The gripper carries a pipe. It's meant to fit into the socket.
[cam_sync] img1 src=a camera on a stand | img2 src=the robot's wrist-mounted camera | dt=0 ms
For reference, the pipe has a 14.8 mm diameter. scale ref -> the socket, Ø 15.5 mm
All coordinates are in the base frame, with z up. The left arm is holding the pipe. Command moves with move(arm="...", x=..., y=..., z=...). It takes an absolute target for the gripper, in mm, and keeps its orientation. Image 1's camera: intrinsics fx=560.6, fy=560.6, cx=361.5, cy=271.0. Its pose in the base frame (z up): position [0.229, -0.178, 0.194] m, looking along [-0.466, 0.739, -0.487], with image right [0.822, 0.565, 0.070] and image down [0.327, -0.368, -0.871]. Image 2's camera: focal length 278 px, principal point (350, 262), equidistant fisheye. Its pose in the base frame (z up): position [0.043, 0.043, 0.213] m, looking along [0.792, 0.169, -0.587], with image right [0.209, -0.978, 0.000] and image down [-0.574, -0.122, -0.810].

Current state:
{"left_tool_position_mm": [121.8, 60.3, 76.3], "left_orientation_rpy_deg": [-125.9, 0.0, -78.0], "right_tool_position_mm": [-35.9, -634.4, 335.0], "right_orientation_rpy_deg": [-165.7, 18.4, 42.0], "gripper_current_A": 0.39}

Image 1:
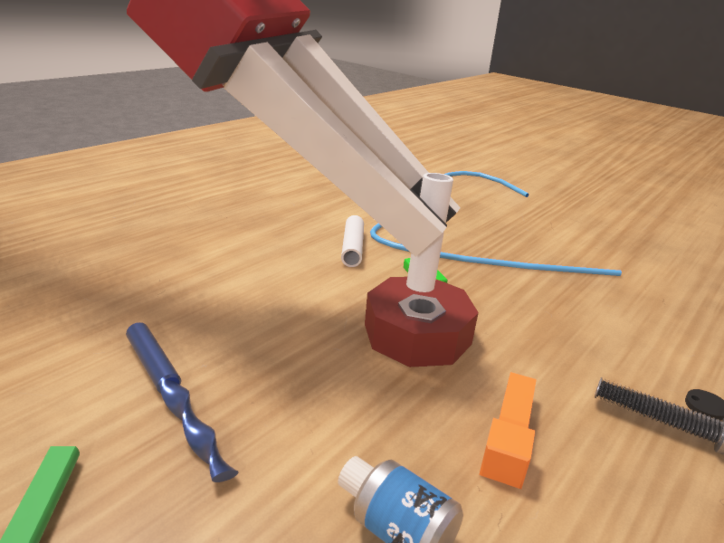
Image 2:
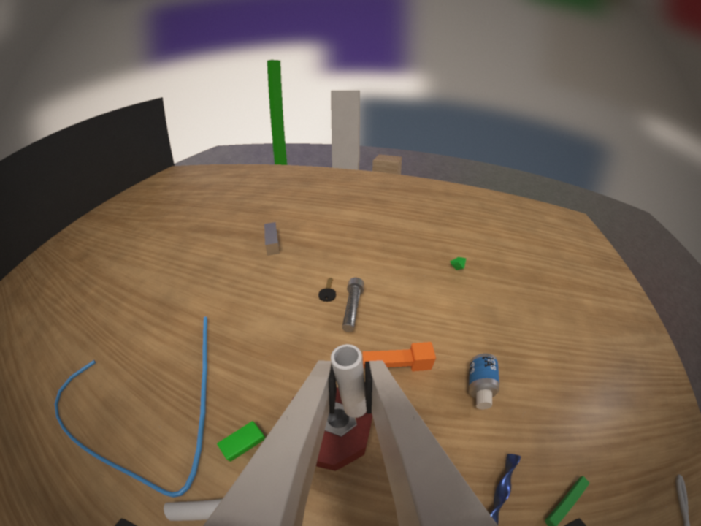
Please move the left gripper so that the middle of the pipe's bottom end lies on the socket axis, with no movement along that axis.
move(arm="left", x=119.3, y=71.7, z=76.3)

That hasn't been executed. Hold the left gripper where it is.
move(arm="left", x=121.8, y=60.3, z=76.3)
